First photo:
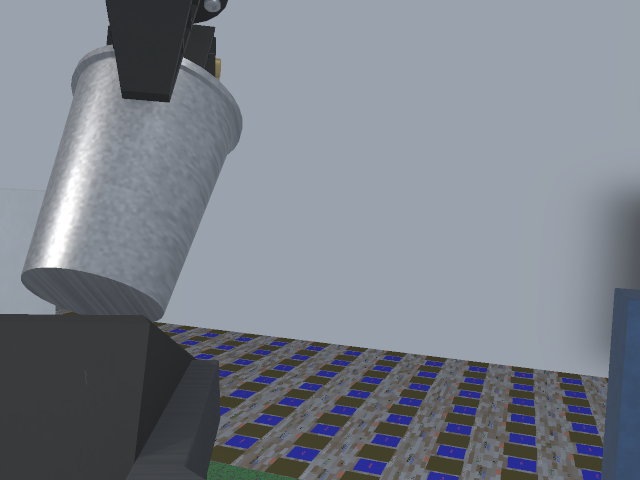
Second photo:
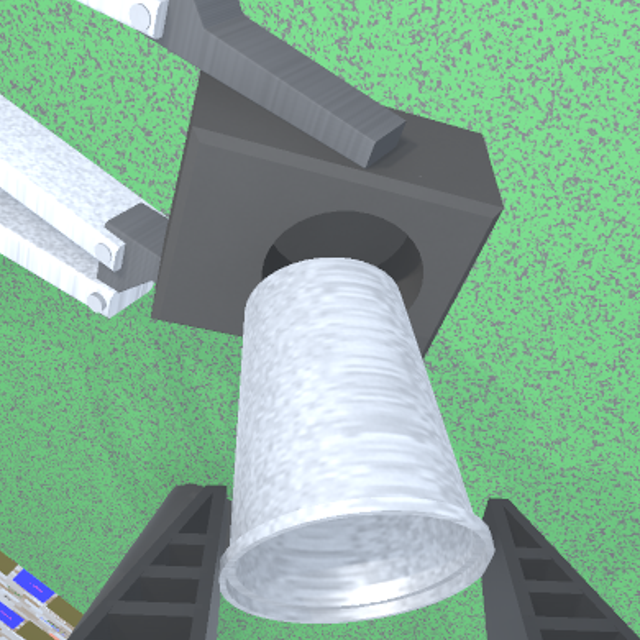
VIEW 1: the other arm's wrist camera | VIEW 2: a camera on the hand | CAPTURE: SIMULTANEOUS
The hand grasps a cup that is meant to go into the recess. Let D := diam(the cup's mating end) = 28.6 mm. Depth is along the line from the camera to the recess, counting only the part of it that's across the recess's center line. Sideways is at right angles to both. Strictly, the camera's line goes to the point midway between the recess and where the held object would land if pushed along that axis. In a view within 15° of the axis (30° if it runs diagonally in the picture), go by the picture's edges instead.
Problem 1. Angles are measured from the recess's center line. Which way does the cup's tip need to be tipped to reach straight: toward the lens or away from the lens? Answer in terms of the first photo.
Away from the lens, by 4°.
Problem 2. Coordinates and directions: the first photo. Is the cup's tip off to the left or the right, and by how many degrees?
The left, 10°
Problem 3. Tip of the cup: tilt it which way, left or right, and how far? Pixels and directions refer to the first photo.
10° to the right
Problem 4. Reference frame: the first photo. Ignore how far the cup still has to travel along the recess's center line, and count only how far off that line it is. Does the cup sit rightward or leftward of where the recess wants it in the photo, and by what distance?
Leftward, 0.8 mm
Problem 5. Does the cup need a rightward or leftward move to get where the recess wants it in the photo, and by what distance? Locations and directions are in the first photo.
Rightward, 0.8 mm
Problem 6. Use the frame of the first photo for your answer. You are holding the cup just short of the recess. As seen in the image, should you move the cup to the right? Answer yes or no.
Yes
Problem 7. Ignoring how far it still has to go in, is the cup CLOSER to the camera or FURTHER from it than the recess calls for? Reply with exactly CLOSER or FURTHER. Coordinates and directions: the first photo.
CLOSER
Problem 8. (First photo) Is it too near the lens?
Yes
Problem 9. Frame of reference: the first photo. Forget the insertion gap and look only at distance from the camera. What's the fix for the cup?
Move it away from the camera.
